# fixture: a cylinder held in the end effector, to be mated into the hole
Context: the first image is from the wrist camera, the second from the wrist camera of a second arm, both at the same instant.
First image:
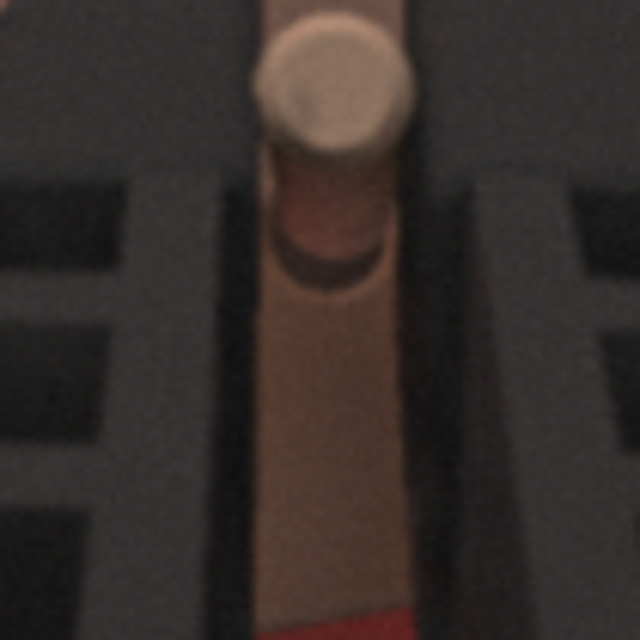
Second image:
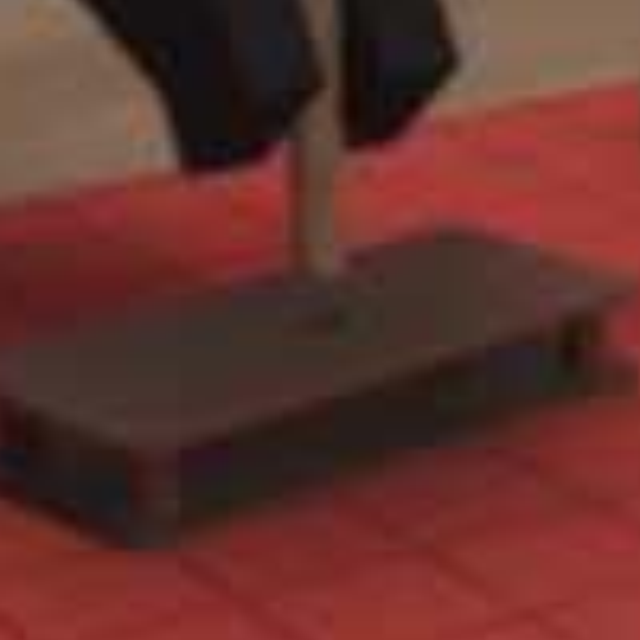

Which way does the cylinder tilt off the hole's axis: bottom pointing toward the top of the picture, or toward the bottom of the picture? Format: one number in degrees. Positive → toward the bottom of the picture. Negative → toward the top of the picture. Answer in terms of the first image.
-3

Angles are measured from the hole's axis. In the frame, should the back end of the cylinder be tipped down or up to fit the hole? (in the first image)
up

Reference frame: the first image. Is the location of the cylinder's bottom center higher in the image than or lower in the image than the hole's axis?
higher

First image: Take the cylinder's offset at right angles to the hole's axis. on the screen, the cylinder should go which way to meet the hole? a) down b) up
a

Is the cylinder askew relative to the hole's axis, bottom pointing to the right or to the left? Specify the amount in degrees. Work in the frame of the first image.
4 degrees right

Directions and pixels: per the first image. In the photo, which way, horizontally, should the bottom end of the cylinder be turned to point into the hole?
Left
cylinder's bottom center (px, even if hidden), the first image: (336, 200)
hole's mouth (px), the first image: (328, 232)
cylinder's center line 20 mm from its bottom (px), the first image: (335, 146)
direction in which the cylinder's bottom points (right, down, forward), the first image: [0.04, 0.18, 0.98]
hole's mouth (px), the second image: (318, 320)
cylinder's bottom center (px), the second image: (318, 274)
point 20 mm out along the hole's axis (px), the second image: (307, 132)
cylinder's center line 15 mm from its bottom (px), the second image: (314, 130)
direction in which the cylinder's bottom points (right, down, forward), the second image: [0.02, 0.99, 0.12]
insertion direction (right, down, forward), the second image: [0.04, 0.98, 0.20]
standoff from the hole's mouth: 5.1 mm
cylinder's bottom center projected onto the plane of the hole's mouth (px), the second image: (321, 321)
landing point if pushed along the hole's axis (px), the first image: (329, 217)
